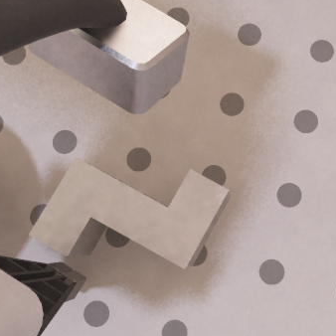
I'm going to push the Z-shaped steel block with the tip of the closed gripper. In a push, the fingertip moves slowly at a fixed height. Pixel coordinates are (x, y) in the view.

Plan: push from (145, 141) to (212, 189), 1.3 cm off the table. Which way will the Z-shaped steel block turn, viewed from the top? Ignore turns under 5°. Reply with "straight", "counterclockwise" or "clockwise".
clockwise

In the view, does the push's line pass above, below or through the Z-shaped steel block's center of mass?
Above it

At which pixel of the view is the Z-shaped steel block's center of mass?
(137, 214)

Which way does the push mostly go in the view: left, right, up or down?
right
